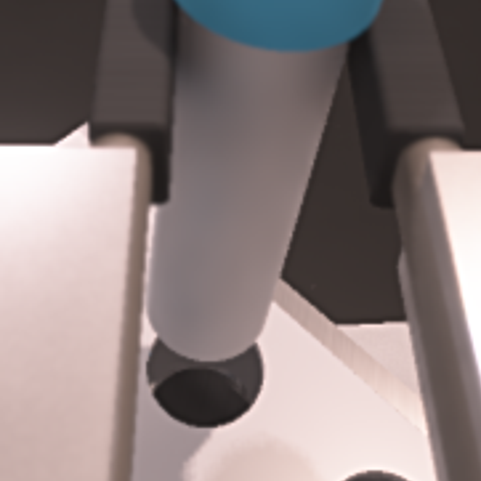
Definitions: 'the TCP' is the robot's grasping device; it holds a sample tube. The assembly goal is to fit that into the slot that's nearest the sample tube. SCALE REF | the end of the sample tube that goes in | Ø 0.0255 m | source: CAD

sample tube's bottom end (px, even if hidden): [206, 303]
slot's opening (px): [205, 367]
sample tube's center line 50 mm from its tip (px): [237, 151]
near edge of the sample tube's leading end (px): [200, 356]
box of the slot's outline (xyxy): [146, 312, 264, 427]
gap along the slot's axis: 29.6 mm
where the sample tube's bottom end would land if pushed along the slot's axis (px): [198, 371]
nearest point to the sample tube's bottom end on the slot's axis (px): [213, 299]

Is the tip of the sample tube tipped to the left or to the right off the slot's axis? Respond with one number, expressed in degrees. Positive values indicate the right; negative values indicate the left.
-3

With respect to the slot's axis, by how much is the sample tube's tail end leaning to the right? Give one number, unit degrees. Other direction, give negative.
3

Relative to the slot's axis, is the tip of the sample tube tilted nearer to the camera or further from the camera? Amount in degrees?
0°

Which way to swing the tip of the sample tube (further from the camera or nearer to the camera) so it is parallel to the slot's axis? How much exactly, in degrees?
0°

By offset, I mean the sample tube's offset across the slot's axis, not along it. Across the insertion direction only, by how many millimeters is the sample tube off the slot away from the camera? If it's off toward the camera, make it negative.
-1.1 mm

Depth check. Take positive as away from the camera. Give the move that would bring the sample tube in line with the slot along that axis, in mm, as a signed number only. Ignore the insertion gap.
+1.1
